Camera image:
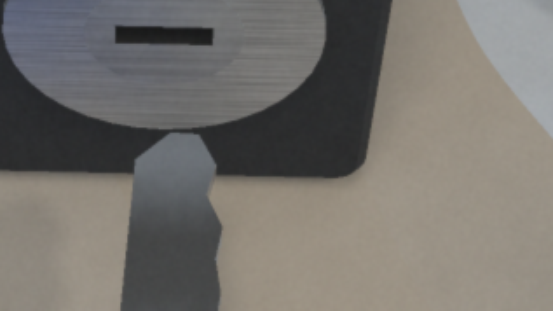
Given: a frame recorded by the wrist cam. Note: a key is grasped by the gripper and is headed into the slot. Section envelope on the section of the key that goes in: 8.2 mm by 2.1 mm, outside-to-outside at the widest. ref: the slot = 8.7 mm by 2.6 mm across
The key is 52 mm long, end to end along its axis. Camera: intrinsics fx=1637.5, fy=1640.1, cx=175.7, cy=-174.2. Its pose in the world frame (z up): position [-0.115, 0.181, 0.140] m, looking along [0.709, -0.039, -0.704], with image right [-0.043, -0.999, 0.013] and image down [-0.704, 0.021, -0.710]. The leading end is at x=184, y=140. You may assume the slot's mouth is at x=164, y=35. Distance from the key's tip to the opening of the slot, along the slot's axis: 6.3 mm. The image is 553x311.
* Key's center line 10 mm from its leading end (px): x=176, y=240
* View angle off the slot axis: 52 degrees
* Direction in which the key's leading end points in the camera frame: [0.07, -0.71, 0.71]
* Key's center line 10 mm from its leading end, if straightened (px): x=182, y=240
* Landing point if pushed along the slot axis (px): x=185, y=82
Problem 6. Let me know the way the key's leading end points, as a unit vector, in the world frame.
[0.99, -0.11, 0.00]
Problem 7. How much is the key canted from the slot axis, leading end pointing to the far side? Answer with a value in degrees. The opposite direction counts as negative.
0
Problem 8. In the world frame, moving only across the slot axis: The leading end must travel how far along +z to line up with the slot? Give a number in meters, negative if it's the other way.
0.007
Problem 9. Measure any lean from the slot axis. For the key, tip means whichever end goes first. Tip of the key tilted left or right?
Right
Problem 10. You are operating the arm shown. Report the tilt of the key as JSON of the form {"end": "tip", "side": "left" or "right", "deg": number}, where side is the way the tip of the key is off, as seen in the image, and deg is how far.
{"end": "tip", "side": "right", "deg": 3}
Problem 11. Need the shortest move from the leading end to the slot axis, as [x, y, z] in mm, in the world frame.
[0.1, 2.0, 6.8]
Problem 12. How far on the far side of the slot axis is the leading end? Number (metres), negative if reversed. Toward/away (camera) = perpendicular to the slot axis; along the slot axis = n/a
0.007
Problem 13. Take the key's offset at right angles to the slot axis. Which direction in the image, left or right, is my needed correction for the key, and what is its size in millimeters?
Left, 2 mm
